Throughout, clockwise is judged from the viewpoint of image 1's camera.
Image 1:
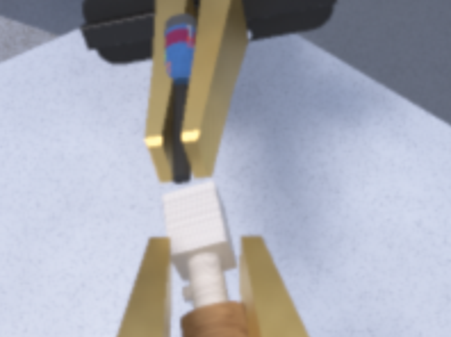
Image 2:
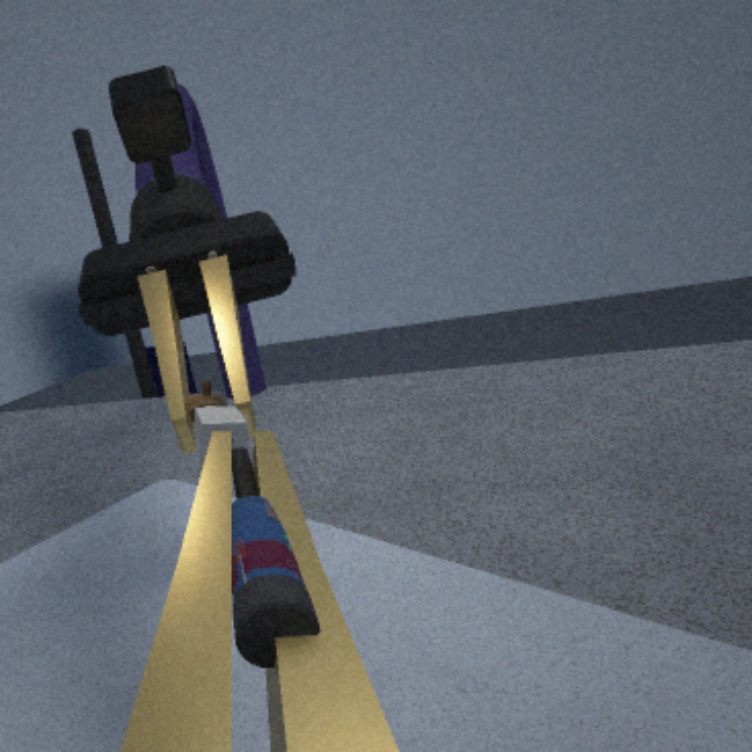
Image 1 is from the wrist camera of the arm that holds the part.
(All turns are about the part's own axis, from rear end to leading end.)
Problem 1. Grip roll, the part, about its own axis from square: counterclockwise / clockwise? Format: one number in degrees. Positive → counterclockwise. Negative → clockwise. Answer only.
15.0

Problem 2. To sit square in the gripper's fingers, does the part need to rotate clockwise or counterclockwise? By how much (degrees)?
15.0° clockwise
